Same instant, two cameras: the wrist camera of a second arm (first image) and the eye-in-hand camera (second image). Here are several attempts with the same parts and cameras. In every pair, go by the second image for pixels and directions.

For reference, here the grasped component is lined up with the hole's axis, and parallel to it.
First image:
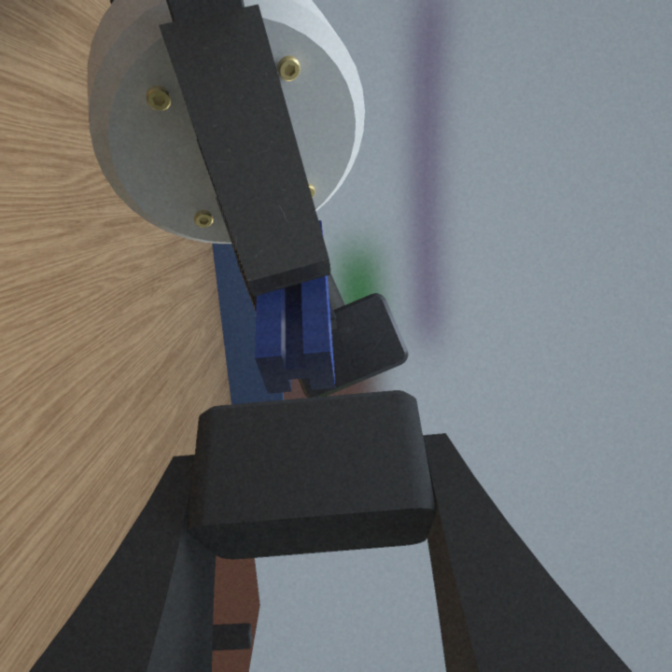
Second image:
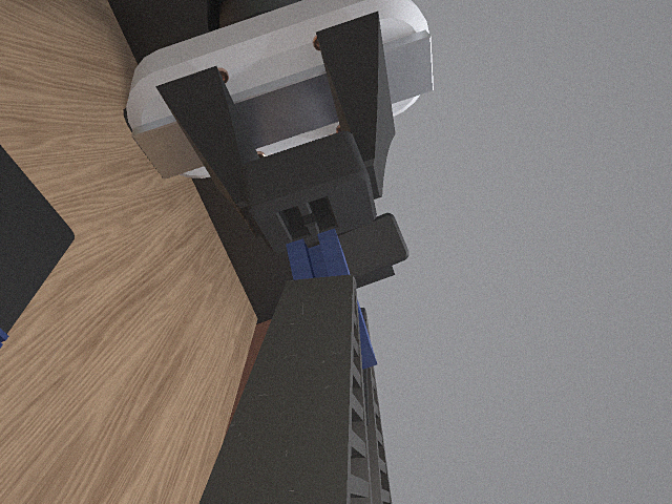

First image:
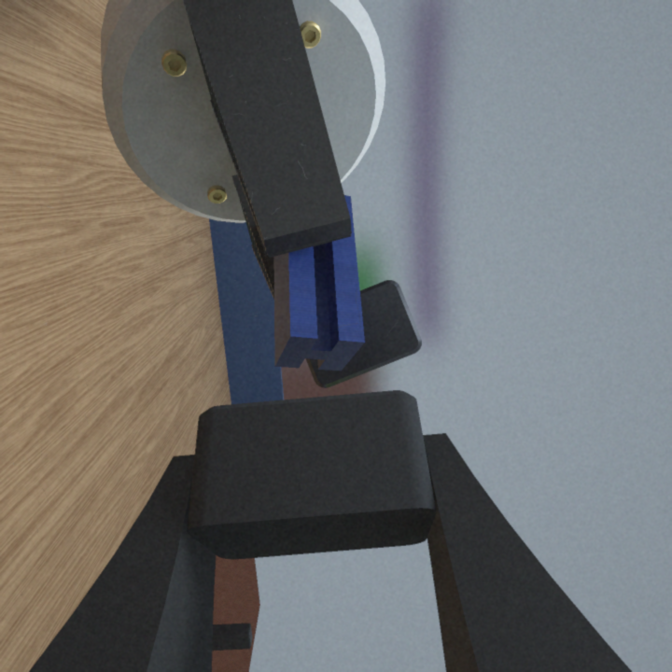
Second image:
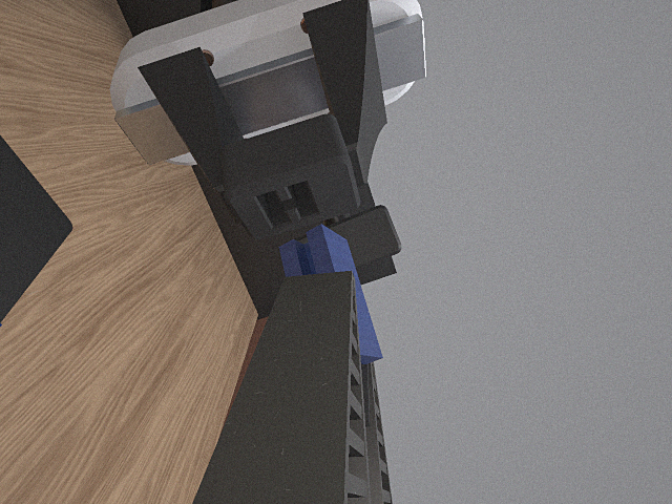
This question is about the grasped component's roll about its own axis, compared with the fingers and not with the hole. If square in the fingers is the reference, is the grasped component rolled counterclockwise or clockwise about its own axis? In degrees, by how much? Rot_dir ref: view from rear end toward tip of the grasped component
21° counterclockwise

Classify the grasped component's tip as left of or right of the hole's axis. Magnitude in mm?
4.2 mm right

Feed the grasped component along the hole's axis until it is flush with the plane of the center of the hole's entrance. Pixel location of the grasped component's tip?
[305, 208]

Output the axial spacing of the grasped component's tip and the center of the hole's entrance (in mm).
11.6

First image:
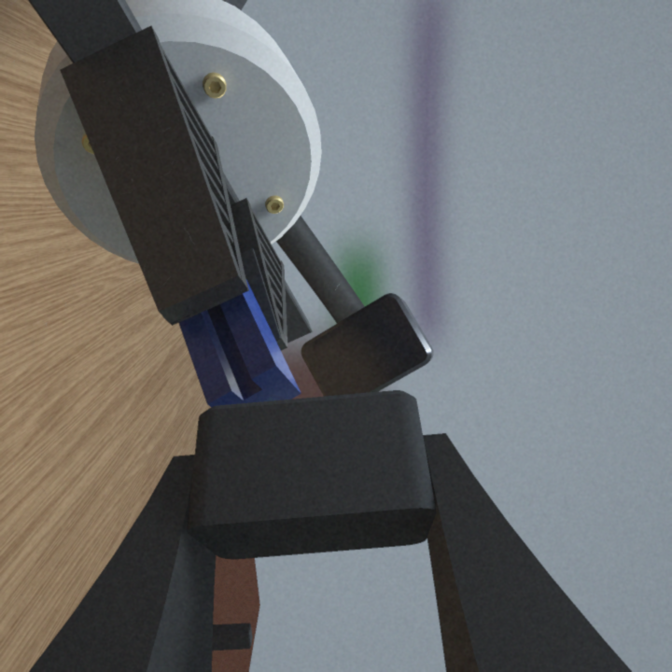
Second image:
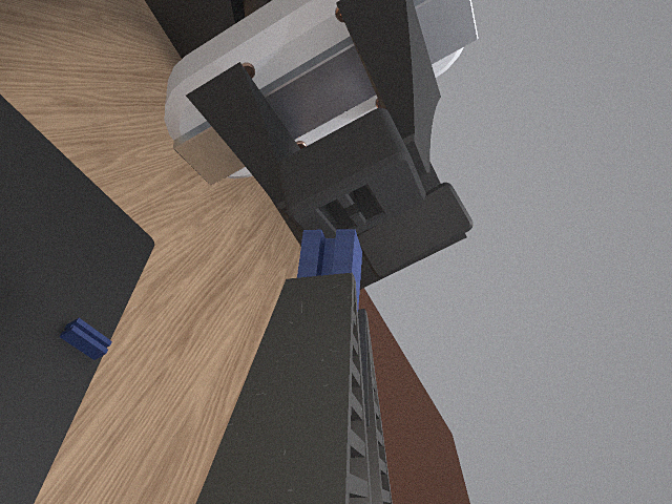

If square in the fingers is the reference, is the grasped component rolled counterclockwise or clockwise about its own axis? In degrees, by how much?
1° clockwise

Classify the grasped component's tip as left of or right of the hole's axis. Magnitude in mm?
6.5 mm left

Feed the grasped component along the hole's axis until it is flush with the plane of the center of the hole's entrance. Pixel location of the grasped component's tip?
[328, 224]

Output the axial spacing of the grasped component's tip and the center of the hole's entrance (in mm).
5.5

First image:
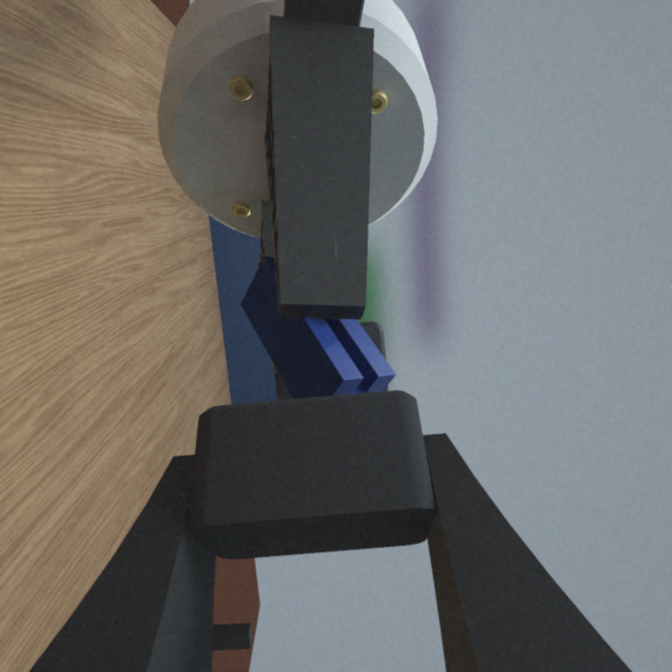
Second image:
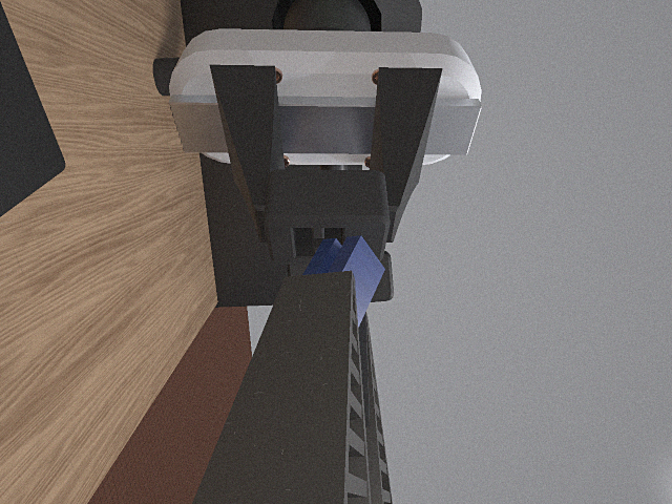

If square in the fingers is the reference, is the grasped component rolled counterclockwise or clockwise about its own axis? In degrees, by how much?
25° counterclockwise

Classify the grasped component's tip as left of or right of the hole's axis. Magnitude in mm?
9.2 mm right

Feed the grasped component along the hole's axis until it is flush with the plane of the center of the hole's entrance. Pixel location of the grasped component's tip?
[353, 237]

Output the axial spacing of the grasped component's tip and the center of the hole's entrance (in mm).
5.2

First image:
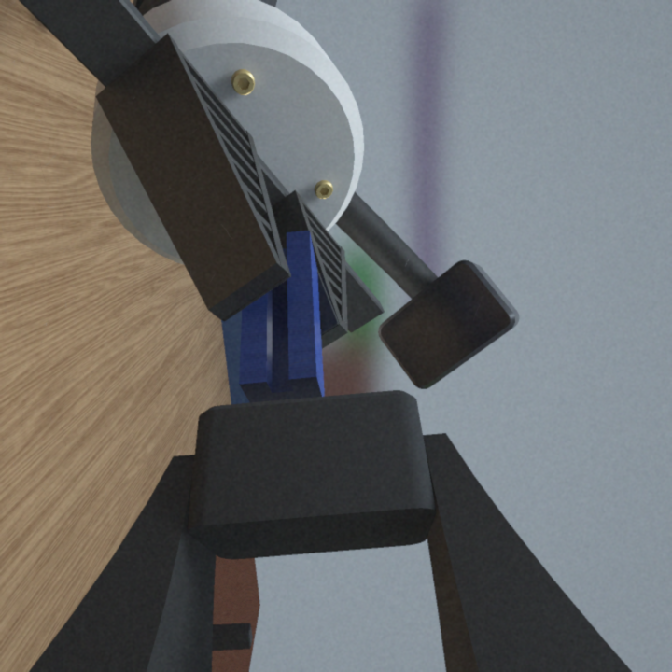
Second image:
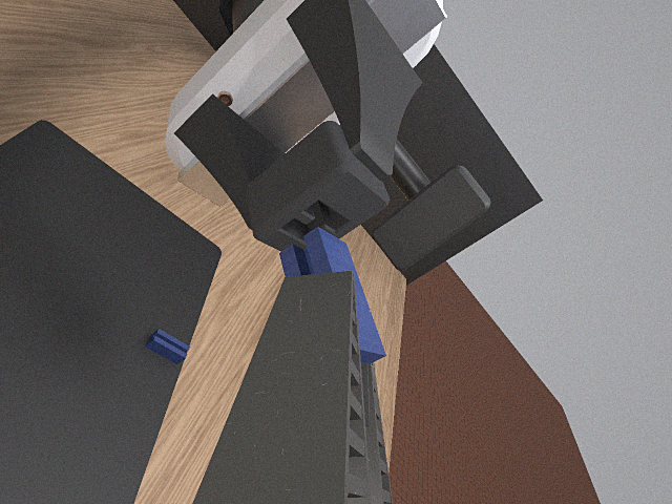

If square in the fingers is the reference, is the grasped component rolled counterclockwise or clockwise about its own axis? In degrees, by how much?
25° counterclockwise

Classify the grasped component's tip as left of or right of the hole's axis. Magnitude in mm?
2.0 mm left

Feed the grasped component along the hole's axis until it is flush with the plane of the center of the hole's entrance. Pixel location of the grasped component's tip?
[309, 230]

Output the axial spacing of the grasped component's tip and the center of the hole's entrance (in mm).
5.8

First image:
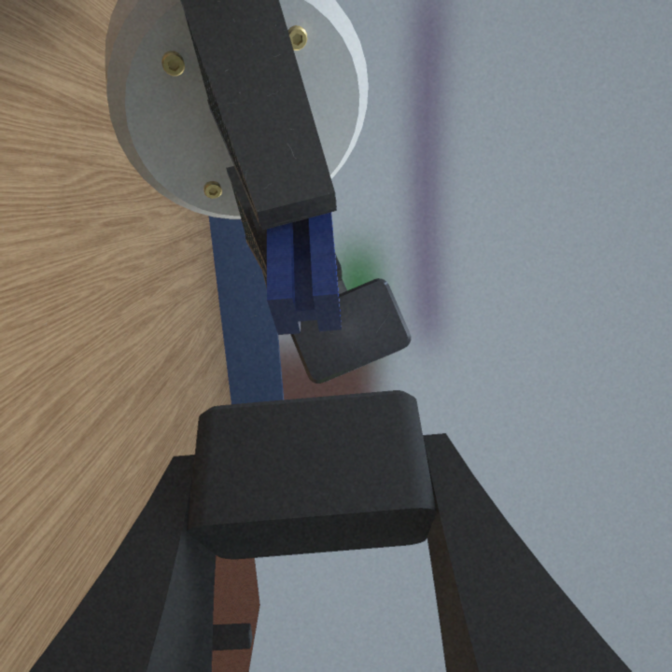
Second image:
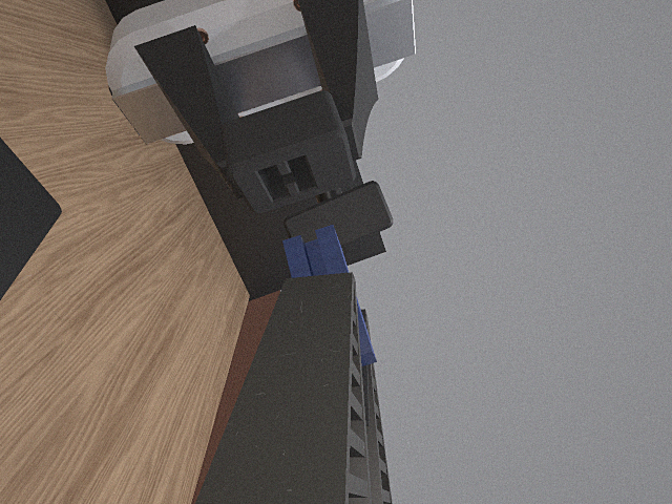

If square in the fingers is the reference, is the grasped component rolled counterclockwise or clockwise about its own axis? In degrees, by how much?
0°

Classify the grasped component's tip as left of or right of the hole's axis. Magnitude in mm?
2.2 mm right

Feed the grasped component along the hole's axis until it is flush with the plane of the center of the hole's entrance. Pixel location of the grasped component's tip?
[296, 180]

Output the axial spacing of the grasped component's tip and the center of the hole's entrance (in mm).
21.2
